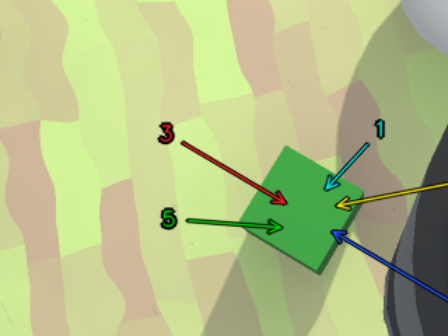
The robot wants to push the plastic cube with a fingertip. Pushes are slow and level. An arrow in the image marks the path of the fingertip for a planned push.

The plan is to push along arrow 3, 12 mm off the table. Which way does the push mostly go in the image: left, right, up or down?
right

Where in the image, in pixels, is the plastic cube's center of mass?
[303, 212]

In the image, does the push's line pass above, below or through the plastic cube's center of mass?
Through it

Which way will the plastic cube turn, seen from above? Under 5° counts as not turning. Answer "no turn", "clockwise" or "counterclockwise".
no turn
